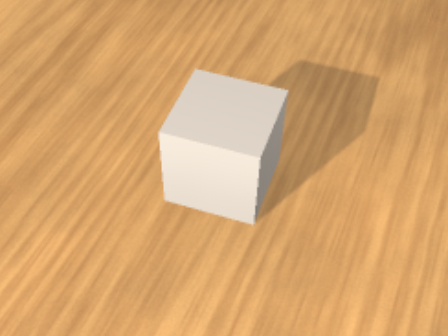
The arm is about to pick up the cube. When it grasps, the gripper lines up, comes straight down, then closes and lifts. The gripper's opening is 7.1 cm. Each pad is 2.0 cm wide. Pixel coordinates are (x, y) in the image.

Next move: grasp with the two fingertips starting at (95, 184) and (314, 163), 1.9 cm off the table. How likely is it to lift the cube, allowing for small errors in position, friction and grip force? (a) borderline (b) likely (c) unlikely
a
